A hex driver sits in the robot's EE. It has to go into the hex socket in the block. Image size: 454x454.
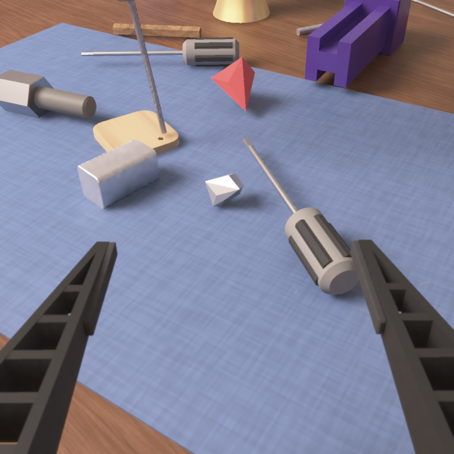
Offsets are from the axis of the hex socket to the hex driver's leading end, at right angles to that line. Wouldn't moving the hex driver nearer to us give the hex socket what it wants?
Yes
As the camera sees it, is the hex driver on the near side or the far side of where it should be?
the far side
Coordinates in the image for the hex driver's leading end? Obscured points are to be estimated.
(164, 132)
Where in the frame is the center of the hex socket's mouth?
(161, 138)
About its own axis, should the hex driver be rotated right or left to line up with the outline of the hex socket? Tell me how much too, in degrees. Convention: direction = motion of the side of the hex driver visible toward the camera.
Hard to tell from this view: somewhere between 46.0° left and 35.0° right. I'd look again from closer, or from another side.
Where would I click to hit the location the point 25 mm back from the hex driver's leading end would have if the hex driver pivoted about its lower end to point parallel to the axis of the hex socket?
(160, 96)
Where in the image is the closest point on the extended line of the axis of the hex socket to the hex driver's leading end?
(160, 134)
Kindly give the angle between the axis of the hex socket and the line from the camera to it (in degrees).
60.2°
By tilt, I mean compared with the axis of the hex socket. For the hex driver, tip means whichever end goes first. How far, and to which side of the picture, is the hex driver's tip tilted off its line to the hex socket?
6.9° to the right
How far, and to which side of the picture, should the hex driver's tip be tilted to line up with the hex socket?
6.9° to the left
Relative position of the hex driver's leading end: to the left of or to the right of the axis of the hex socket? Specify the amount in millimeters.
right, 2.2 mm
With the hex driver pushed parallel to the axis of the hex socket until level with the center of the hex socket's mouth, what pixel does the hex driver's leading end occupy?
(164, 136)
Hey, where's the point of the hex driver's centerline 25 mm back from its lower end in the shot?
(155, 96)
